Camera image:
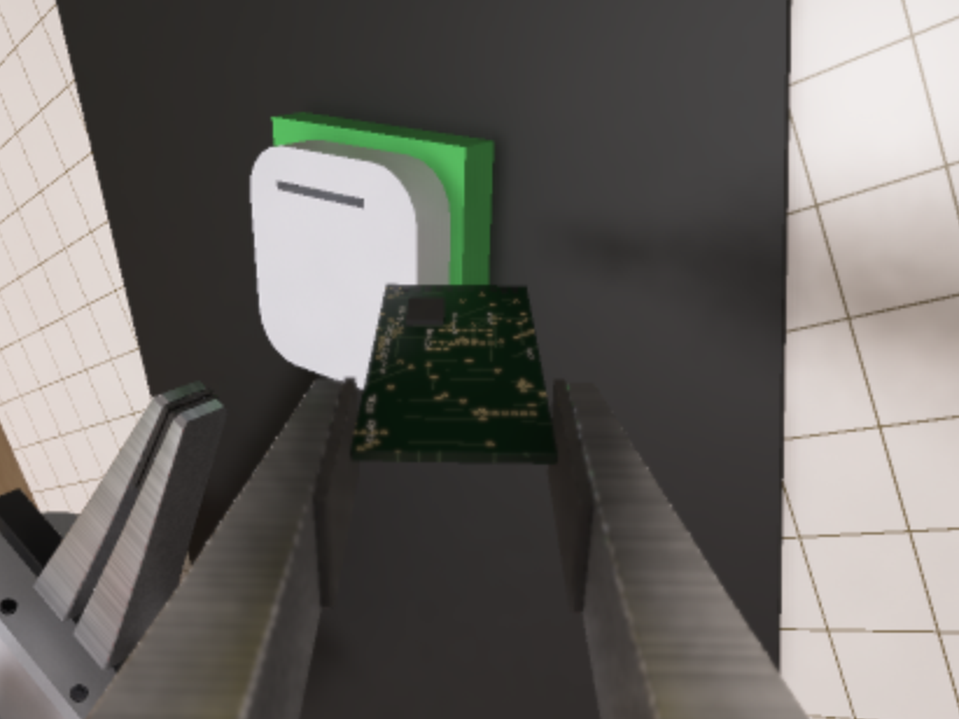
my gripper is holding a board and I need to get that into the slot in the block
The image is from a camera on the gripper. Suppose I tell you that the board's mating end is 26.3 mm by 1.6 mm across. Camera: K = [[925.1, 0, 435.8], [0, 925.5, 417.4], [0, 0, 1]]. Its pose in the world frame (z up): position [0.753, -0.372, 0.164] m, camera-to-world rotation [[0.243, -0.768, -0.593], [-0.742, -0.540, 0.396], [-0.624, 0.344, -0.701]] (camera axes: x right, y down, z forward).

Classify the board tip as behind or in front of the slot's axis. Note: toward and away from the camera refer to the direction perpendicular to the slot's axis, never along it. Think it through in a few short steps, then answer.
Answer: Tip at x=456, y=288, slot at x=319, y=194
Gap along the axis ≈ 10.1 mm
Pushed straight in, it lands at x=487, y=275
Its miss has a component of 136.8 px toward the viewer
Scale that way ≈ 3.53 px/mm
Offset = 136.8 / 3.53 = 38.8 mm
=> In front
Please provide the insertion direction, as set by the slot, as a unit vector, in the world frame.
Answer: [0.00, 0.00, -1.00]
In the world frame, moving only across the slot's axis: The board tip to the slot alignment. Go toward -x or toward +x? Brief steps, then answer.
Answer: Move toward the bottom of the picture ≈ -25.9 mm, along [-0.77, -0.64, 0.00]
Move away from the viewer ≈ 38.8 mm, along [-0.64, 0.77, 0.00]
x: -25.9 × -0.77 + 38.8 × -0.64 = -4.9 mm
=> -x
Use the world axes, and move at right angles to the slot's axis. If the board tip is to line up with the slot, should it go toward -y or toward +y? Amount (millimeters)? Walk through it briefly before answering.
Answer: Move toward the bottom of the picture ≈ -25.9 mm, along [-0.77, -0.64, 0.00]
Move away from the viewer ≈ 38.8 mm, along [-0.64, 0.77, 0.00]
y: -25.9 × -0.64 + 38.8 × 0.77 = 46.5 mm
=> +y, 46.5 mm
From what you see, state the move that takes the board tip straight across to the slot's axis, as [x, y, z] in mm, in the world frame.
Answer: [-5.1, 46.4, 0.0]
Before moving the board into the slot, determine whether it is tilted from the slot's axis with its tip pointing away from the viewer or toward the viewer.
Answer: Away
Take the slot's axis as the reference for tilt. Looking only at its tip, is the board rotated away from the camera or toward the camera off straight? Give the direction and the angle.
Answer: Away from the camera, 35°
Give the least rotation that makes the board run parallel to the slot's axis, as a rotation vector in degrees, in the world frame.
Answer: [-36, -10, 0]
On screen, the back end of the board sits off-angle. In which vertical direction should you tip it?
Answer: Up
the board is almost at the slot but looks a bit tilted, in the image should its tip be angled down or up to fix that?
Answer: its tip should be angled down.
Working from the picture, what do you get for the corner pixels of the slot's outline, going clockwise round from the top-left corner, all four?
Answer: x=276, y=180, x=364, y=198, x=364, y=208, x=277, y=189
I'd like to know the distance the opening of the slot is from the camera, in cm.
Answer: 21.0 cm
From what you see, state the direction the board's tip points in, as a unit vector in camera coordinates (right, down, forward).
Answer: [0.02, -0.46, 0.89]
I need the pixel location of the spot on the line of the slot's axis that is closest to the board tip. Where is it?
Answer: x=284, y=202
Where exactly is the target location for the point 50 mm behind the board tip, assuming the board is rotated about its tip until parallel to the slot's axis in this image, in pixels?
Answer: x=252, y=370
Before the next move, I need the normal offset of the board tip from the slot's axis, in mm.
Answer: 46.6 mm
